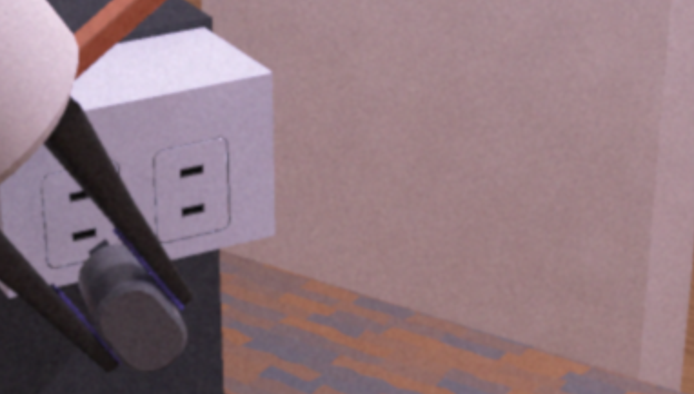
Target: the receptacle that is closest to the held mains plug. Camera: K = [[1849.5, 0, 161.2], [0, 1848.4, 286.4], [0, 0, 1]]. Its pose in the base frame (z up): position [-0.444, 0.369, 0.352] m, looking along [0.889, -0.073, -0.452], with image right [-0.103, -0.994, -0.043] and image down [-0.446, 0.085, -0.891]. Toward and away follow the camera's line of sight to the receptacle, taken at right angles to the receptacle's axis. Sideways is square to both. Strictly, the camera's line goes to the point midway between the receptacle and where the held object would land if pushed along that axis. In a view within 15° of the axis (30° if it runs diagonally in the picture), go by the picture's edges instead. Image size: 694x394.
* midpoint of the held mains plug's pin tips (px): (111, 261)
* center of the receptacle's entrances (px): (83, 215)
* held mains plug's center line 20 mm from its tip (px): (124, 292)
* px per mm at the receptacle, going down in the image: 3.4
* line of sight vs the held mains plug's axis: 28°
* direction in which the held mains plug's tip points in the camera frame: [-0.21, -0.43, 0.87]
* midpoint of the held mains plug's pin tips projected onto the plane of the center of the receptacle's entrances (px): (79, 230)

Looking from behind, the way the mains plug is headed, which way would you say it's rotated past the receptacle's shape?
Counterclockwise.

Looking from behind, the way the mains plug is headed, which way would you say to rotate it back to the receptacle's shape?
Clockwise.

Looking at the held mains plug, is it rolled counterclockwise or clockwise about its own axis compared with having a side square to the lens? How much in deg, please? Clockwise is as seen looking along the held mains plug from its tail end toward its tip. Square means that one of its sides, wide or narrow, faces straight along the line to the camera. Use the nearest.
counterclockwise, 14°

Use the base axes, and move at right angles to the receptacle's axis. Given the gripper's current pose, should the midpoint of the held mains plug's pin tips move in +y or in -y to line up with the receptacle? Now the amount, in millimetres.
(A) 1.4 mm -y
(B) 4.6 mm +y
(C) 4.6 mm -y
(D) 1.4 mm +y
A

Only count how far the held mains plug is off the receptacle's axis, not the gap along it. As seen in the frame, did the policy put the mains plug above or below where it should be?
Below

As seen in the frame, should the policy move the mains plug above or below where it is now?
Above

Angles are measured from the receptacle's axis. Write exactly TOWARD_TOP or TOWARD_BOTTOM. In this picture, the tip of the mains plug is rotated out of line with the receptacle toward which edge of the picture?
TOWARD_TOP

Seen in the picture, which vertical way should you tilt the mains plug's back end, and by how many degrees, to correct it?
Up, 9°

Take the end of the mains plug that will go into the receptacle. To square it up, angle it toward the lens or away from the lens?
Toward the lens

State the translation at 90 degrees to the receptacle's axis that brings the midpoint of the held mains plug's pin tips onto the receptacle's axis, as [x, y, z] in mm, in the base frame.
[0.5, -1.4, 4.5]

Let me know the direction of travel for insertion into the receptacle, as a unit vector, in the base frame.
[0.95, 0.31, 0.00]

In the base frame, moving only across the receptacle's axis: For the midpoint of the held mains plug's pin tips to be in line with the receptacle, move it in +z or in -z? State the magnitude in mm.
+z, 4.5 mm
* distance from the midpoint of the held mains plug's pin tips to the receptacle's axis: 4.7 mm
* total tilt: 12°
